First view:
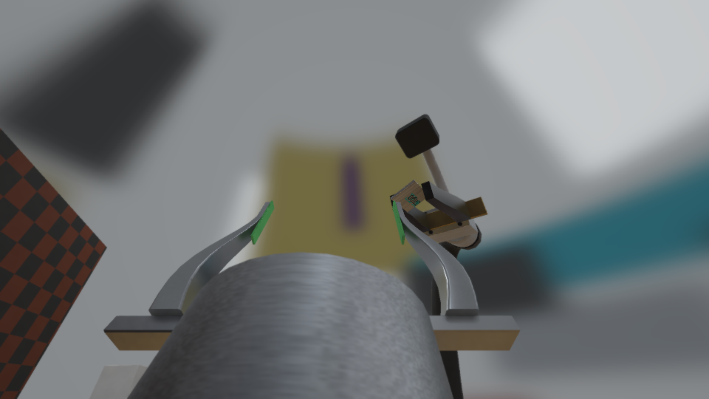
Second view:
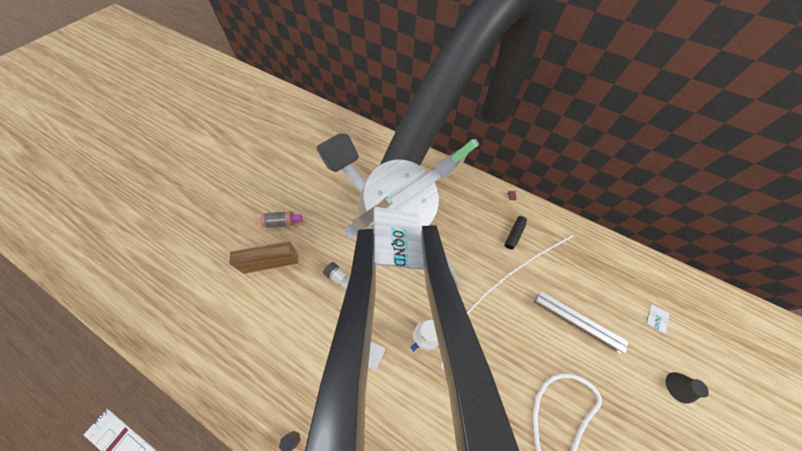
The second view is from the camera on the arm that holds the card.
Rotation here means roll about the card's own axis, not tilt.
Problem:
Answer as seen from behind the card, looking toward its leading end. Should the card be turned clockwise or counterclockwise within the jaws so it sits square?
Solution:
counterclockwise

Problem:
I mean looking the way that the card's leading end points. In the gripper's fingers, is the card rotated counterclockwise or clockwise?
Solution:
clockwise
